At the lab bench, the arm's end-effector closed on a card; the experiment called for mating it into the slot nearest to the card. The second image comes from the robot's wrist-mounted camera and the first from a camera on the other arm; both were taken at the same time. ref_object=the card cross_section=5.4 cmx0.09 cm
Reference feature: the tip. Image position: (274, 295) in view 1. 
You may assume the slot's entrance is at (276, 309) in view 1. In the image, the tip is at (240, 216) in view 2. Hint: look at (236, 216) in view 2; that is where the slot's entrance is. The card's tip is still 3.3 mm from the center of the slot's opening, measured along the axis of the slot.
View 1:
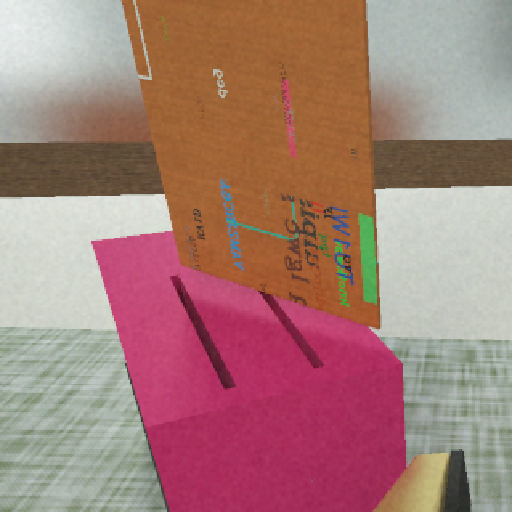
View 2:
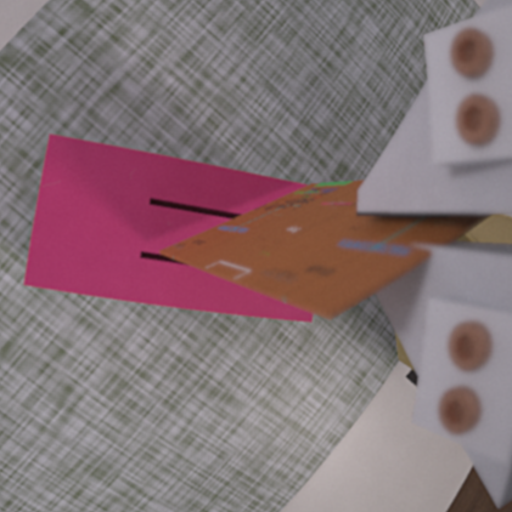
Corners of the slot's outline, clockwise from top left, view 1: (240, 266), (248, 264), (324, 364), (313, 367)
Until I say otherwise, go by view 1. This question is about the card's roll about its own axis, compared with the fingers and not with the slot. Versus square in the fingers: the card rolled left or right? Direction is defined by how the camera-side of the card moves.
Right
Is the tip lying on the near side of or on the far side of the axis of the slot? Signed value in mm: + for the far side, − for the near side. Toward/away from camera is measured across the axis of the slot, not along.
0
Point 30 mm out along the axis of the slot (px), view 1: (255, 166)
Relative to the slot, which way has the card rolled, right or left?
Right
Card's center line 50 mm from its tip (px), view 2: (335, 223)
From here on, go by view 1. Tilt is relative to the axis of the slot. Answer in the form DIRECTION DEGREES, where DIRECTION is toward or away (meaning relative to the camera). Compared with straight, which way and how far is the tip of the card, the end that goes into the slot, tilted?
away 2
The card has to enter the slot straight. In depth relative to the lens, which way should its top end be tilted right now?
Away from the lens
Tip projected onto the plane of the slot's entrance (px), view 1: (276, 309)
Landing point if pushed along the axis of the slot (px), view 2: (236, 216)
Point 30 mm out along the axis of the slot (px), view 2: (279, 218)
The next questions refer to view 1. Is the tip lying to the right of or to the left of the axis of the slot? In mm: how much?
0 mm
